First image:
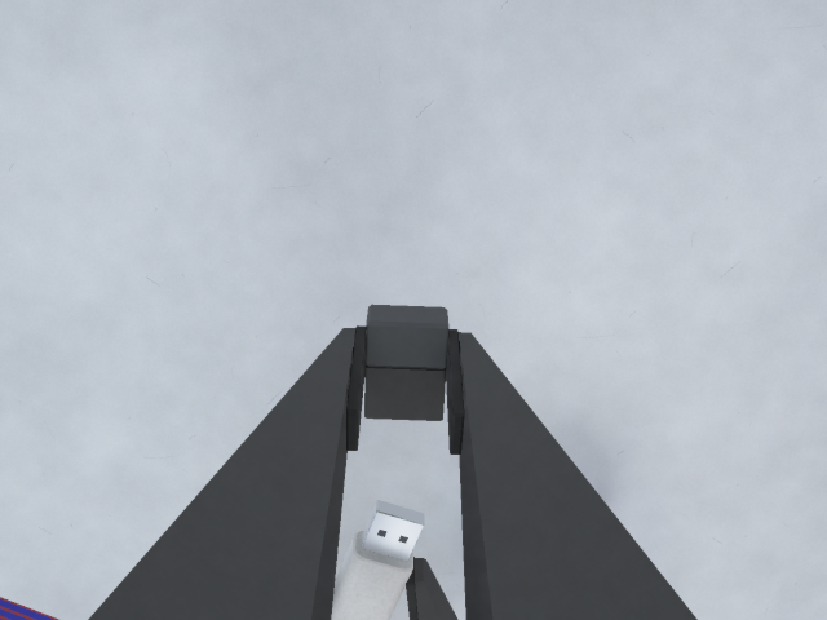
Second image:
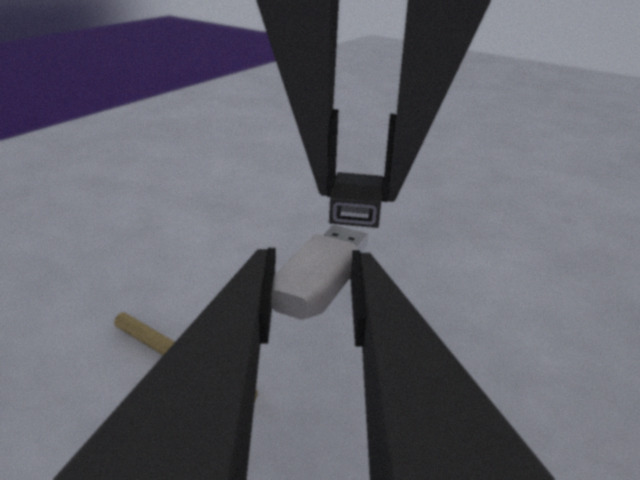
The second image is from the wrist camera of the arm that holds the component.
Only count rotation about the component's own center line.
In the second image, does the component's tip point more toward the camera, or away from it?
Away
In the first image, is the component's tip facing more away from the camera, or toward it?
Toward
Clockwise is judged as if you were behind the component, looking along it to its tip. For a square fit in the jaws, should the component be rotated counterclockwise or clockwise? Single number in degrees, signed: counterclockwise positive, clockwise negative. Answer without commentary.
0
